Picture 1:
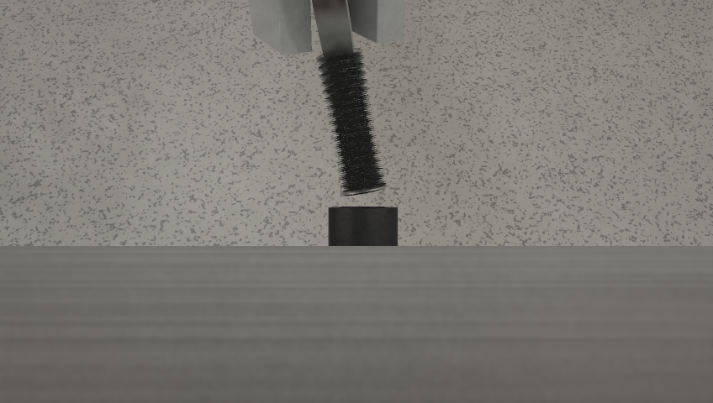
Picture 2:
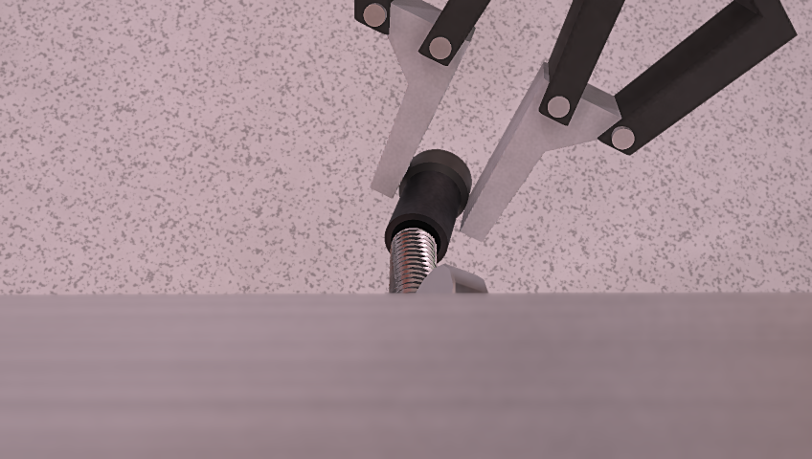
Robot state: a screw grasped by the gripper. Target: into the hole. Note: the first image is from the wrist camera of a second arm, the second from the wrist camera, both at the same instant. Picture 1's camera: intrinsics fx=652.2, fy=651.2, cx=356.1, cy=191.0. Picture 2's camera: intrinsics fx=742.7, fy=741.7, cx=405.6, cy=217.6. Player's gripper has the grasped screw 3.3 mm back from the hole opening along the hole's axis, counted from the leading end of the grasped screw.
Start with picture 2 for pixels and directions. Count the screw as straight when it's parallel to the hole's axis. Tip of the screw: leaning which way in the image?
Left

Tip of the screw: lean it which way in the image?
Right

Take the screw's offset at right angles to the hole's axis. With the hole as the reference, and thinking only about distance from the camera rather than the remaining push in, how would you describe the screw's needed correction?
Further from the camera

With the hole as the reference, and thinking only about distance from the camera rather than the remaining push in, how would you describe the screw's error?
Closer to the camera than the target

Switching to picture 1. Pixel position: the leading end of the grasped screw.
[364, 191]

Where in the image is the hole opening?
[362, 207]

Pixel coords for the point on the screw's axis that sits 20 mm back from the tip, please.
[346, 94]

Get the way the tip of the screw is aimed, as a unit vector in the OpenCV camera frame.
[0.18, 0.98, 0.08]

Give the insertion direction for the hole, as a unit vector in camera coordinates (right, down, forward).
[0.00, 1.00, 0.01]

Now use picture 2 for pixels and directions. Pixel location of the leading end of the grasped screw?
[413, 246]

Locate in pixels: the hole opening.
[415, 241]

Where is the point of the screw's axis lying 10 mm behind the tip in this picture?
[413, 272]

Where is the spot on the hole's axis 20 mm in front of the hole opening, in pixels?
[396, 294]

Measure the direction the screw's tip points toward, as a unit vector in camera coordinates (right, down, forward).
[0.00, -0.51, 0.86]

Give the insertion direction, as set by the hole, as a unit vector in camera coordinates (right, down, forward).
[0.20, -0.50, 0.84]

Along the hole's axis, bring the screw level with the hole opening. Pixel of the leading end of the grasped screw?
[416, 238]

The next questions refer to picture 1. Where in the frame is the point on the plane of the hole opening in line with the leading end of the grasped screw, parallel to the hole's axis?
[364, 207]

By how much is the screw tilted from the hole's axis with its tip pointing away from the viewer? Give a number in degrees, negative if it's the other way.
+5

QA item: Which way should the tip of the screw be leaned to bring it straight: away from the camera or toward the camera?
The tip should be leaned 5° toward the camera.
